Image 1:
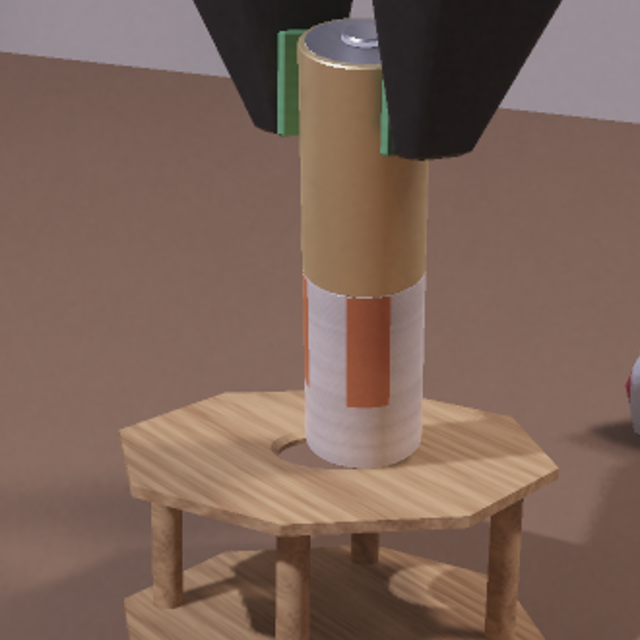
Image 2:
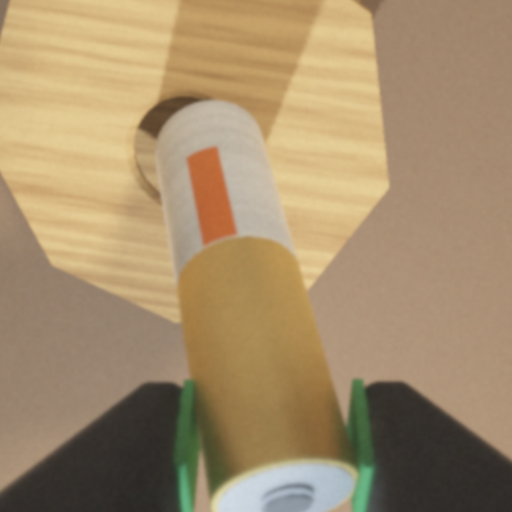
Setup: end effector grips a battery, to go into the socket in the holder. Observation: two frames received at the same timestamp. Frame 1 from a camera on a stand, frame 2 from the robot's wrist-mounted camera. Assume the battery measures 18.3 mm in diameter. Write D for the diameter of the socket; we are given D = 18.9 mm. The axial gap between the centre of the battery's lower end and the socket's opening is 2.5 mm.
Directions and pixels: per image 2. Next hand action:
Swing the battery's back end 13.6° to the left and 9.1° toward the viewer, pivoting on its leading end. Move the battery 3.5 mm to the left and 2.8 mm away from the viewer. Then guide it straight in.

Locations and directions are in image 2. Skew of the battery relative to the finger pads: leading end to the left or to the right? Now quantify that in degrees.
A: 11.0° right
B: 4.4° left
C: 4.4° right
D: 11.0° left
D
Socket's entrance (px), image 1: (337, 448)
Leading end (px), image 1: (363, 437)
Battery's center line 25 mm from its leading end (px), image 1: (364, 298)
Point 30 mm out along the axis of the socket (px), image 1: (340, 262)
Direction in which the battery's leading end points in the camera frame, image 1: [-0.02, 0.80, 0.61]
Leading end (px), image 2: (209, 151)
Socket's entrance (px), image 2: (187, 156)
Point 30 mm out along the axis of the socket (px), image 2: (169, 253)
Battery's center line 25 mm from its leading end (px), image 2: (233, 258)
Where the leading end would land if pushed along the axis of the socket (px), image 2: (210, 144)
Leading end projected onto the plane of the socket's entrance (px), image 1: (363, 452)

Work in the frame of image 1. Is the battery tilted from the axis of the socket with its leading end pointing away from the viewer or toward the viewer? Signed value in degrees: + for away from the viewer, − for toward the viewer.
16.2

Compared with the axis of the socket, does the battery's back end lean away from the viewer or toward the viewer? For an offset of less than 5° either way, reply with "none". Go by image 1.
Toward
